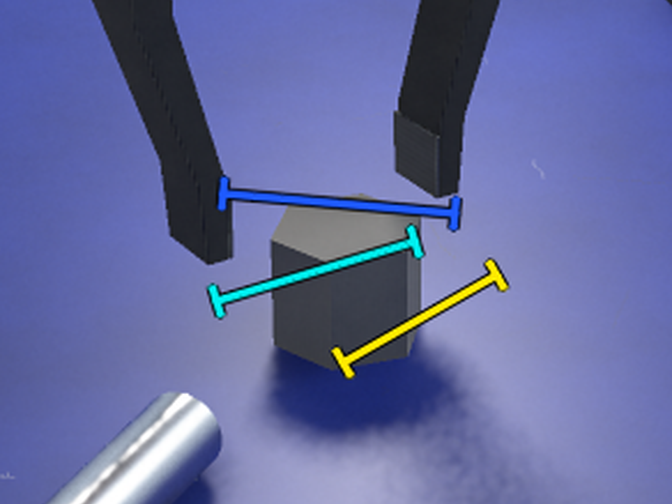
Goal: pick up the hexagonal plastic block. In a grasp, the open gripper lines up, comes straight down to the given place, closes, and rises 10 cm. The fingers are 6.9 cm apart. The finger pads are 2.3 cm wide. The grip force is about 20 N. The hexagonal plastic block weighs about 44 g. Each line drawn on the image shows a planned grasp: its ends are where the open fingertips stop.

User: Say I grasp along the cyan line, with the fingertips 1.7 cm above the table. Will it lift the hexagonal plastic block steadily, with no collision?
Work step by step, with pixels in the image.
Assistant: Open fingertips: (216, 301) and (414, 241)
Way in: clear.
The fingers overlap it by 1.7 cm from their tips.
Width at the pads: 4.3 cm
Once gripped, the pads press on it about 10° from head-on.
Weight: about 44 g
Center of mass: (347, 280), 1.1 cm horizontally from the middle of where it's gripped
The pads can hold that.
Answer: Yes.
